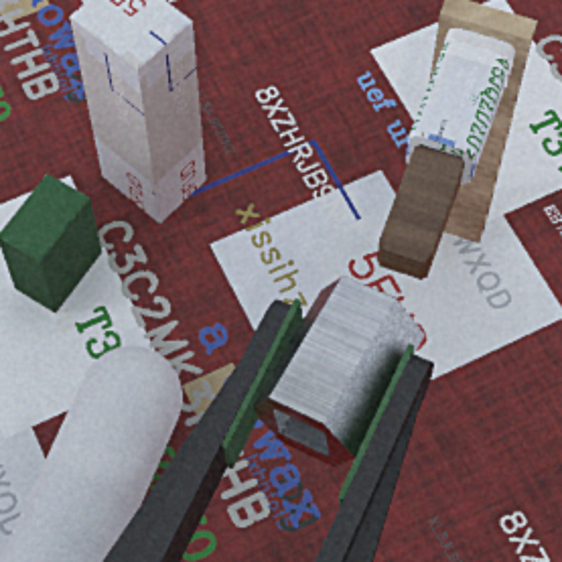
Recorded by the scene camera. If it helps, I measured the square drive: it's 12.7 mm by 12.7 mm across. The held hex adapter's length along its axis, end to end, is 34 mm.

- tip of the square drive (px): (401,264)
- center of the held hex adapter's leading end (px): (372,311)
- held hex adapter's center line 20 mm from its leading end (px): (332,380)
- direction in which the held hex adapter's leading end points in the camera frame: [0.50, -0.75, 0.44]
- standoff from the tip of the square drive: 11.8 mm
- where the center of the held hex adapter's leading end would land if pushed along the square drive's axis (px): (389,268)
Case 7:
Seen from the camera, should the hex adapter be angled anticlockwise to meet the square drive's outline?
No
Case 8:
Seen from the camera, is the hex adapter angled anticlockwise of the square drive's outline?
Yes
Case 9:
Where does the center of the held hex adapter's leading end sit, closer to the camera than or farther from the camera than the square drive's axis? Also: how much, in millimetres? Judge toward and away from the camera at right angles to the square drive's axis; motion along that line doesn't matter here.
4.2 mm farther
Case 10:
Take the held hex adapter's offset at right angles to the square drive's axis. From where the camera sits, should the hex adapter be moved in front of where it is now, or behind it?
in front
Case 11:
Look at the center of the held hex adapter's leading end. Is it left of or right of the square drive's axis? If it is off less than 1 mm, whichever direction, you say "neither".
left
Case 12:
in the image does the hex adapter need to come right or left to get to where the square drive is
right
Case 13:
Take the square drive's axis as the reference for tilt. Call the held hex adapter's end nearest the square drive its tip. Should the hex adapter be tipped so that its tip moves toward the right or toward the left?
Its tip should move toward the left.
